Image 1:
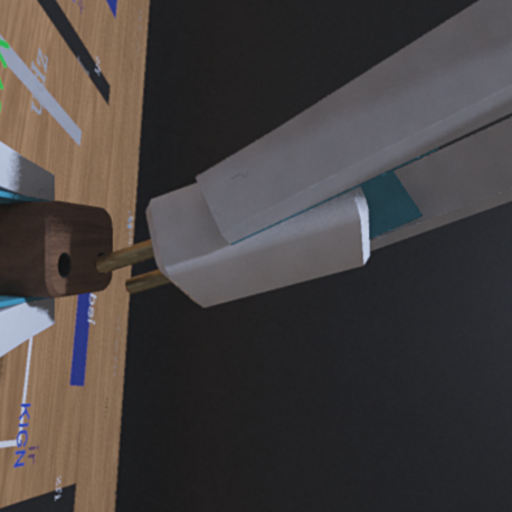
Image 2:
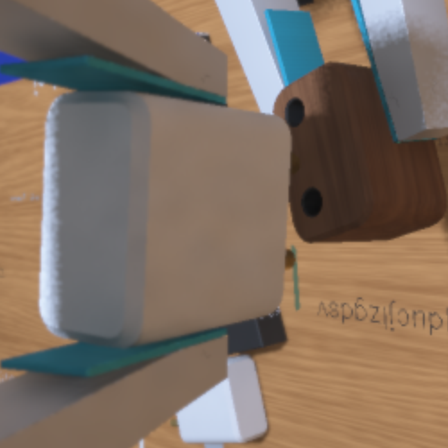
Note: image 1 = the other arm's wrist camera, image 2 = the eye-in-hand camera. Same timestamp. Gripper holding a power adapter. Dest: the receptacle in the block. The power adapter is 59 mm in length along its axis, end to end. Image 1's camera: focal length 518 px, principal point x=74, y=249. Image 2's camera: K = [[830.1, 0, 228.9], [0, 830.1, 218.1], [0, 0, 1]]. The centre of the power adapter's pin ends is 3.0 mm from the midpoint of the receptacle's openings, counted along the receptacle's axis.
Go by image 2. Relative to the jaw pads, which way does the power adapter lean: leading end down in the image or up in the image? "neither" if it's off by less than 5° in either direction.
neither
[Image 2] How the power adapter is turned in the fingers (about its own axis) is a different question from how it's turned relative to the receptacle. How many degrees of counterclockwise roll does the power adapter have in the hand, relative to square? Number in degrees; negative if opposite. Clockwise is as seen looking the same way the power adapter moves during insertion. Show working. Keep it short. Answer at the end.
Across its leading end, its midline runs from x=286, y=269 to x=292, y=153
Square in the fingers, that would run from x=290, y=269 to x=288, y=153
So it's rolled about 4° clockwise
Answer: -4
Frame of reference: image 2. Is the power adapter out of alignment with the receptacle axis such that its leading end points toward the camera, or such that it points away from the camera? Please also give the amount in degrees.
away, 18°
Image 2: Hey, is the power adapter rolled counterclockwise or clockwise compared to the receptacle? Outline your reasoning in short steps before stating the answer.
Across its leading end, its midline runs from x=286, y=269 to x=292, y=153
Matched to the receptacle, that would run from x=303, y=268 to x=275, y=156
So it's rolled about 20° clockwise
Answer: clockwise
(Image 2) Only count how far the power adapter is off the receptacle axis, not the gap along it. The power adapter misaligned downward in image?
Yes
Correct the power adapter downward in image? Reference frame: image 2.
No
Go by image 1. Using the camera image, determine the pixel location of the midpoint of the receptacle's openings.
x=84, y=264
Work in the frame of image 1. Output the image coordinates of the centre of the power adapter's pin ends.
x=113, y=277
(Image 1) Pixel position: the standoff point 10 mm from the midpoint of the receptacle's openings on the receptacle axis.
x=120, y=264
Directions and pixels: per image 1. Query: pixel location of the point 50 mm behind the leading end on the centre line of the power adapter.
x=312, y=215
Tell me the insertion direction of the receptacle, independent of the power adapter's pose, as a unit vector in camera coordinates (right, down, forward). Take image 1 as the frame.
[-0.87, 0.00, 0.50]
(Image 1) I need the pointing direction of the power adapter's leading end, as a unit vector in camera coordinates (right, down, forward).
[-0.87, 0.30, 0.39]
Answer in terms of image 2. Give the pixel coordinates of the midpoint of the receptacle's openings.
x=303, y=156
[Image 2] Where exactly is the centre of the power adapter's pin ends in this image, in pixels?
x=289, y=211
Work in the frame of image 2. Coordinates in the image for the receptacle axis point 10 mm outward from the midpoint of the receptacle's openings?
x=265, y=154
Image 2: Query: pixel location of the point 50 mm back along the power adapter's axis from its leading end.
x=125, y=217
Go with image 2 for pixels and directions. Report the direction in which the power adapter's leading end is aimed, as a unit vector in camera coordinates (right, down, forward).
[0.55, -0.02, 0.84]
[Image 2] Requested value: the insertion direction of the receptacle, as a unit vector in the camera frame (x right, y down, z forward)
[0.78, 0.00, 0.62]
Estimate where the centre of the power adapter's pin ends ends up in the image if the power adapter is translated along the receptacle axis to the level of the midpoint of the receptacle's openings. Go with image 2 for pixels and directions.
x=300, y=211
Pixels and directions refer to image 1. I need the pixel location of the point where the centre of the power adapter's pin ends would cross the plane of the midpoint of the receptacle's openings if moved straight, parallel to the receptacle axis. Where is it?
x=103, y=277
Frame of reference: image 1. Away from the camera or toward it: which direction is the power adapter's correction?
Toward the camera.
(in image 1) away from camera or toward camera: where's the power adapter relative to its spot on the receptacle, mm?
away from camera, 10.6 mm
